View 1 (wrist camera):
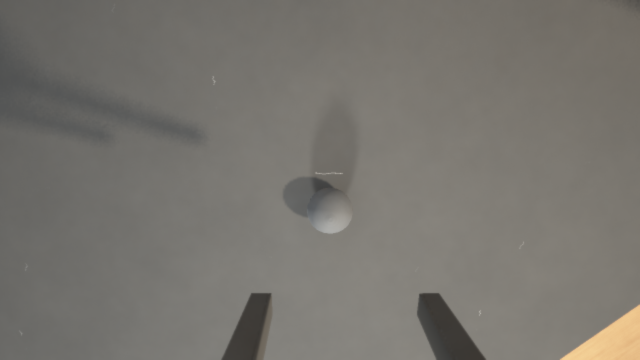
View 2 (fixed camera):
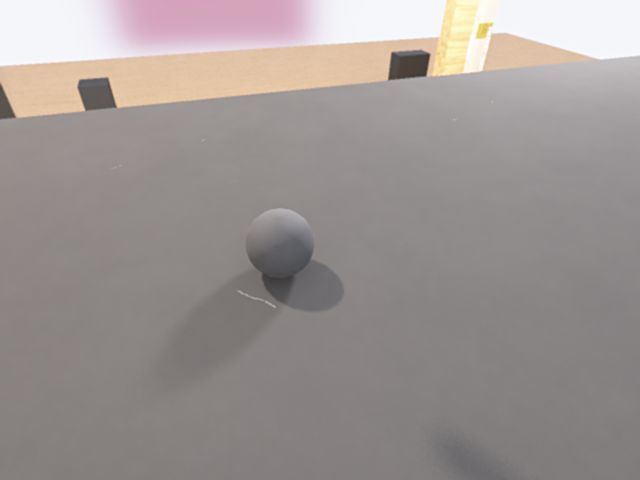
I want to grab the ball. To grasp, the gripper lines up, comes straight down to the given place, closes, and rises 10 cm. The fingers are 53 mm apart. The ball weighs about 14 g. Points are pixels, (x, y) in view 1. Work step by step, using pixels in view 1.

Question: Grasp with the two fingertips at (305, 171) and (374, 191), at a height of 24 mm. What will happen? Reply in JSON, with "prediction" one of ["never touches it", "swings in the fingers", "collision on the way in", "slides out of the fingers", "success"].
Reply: Way in: clear.
Between the pads: nothing. They close 6 mm to the side of it.
Answer: {"prediction": "never touches it"}
